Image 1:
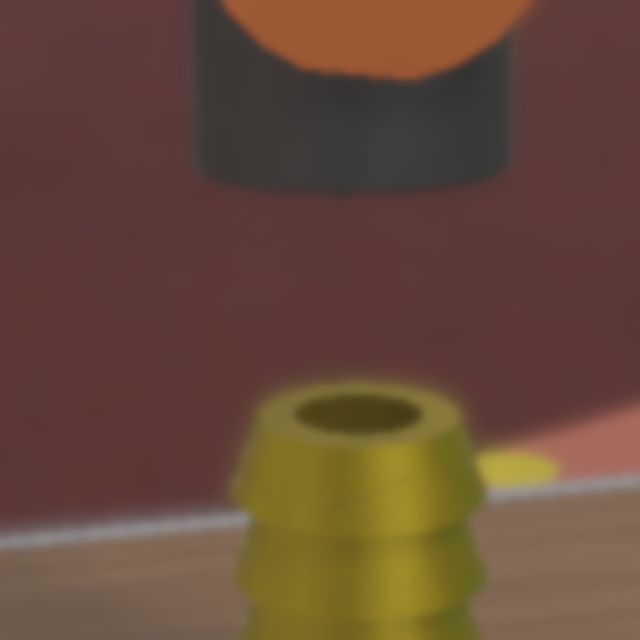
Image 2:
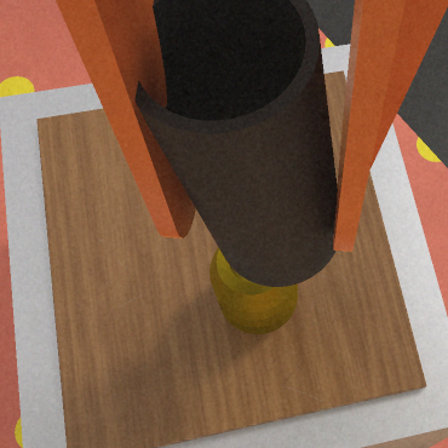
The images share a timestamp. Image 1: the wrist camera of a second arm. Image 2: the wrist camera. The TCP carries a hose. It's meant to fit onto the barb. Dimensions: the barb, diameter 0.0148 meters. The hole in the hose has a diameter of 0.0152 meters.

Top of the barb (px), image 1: [358, 414]
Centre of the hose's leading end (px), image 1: [352, 168]
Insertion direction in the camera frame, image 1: [0.02, 0.97, 0.25]
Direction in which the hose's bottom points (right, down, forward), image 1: [0.02, 0.99, 0.15]
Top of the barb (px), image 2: [252, 260]
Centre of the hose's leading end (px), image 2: [280, 228]
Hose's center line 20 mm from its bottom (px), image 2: [258, 164]
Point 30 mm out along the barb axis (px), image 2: [237, 180]
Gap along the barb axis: 0.0158 m
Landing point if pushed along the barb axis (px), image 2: [282, 265]
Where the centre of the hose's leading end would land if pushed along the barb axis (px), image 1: [353, 442]
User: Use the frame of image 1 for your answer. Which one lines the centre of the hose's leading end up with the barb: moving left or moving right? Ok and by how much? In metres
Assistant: 0.0003 m right
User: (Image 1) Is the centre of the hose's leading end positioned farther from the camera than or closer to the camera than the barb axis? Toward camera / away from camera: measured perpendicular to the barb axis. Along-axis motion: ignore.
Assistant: Closer
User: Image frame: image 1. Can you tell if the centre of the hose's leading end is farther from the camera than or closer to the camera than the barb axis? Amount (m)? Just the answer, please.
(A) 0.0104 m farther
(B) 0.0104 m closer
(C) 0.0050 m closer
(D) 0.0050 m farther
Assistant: C
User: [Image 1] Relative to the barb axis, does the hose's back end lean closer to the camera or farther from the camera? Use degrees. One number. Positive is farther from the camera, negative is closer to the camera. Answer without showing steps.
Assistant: 6
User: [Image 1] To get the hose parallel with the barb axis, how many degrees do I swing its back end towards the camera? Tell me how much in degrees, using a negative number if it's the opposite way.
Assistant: 6
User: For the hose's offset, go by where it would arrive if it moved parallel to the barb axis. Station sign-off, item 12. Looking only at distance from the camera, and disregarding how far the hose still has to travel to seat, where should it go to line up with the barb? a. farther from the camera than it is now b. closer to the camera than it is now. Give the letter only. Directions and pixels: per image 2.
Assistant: a
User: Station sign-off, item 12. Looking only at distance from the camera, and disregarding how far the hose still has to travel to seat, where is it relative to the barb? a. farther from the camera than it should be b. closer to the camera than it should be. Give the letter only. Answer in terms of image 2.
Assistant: b
